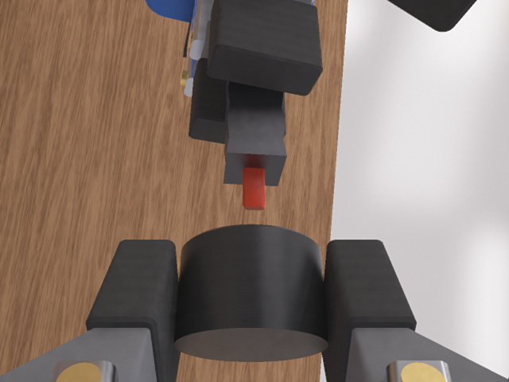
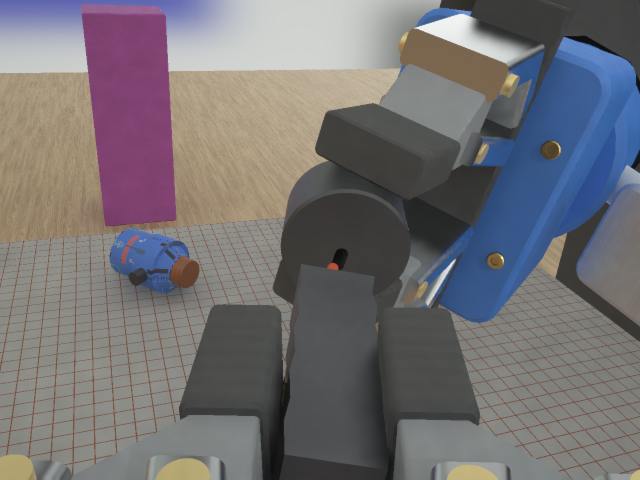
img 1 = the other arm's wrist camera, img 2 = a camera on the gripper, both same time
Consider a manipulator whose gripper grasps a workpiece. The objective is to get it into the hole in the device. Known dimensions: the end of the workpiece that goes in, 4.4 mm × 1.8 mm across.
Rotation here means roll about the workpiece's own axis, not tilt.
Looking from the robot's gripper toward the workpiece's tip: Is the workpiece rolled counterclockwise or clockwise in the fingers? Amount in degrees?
clockwise, 10 degrees

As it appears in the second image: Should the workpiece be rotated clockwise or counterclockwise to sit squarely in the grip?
counterclockwise
